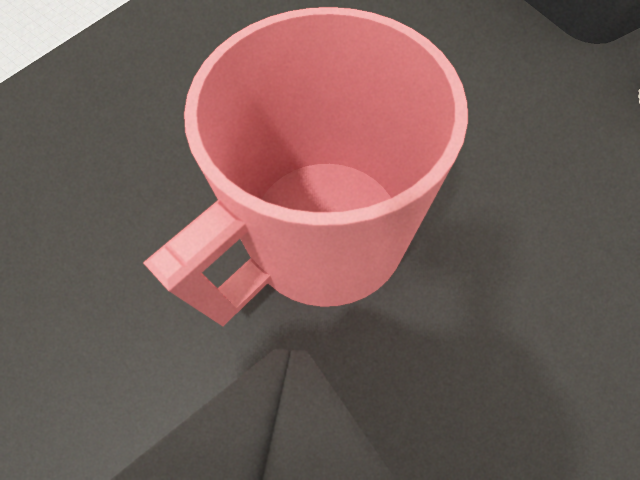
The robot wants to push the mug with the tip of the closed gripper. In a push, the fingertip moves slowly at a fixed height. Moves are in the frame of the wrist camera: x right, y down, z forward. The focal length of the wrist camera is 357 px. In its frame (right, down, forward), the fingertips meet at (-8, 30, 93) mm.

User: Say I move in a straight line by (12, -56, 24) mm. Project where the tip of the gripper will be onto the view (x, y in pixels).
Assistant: (332, 160)

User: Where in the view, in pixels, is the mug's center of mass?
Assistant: (316, 199)

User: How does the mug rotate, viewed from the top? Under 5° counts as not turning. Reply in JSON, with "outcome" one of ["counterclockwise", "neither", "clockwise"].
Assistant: {"outcome": "counterclockwise"}
